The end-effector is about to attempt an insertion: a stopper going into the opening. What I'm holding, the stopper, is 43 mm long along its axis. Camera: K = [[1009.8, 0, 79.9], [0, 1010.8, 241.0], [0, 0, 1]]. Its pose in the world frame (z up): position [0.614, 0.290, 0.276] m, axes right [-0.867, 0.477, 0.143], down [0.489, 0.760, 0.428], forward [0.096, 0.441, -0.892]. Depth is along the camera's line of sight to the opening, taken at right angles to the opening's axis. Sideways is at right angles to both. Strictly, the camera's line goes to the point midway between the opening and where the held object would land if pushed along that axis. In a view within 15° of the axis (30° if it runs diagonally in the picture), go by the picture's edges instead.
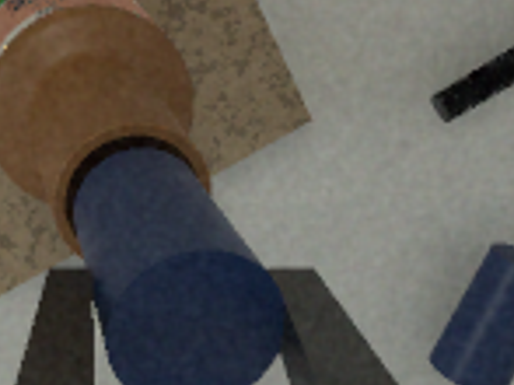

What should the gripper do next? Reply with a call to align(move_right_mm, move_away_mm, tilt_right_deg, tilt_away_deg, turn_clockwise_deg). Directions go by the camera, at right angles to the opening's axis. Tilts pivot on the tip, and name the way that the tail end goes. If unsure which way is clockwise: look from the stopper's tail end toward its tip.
align(-0.1, 0.0, 0, 0, 0)
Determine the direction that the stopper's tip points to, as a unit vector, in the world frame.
[0.00, -0.01, -1.00]
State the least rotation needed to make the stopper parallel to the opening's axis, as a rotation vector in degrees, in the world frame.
[0, 0, 0]
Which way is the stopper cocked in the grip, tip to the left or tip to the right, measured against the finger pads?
Left
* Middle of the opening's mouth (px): x=132, y=200
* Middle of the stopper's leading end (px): x=138, y=209
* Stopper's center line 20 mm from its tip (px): x=161, y=259
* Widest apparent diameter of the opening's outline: 138 px
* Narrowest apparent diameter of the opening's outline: 123 px
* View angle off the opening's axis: 26°
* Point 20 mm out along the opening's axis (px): x=155, y=247
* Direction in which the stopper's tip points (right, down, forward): [-0.14, -0.43, 0.89]
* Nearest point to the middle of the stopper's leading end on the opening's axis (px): x=137, y=209
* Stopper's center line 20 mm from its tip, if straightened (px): x=161, y=258
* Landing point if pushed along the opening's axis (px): x=133, y=200
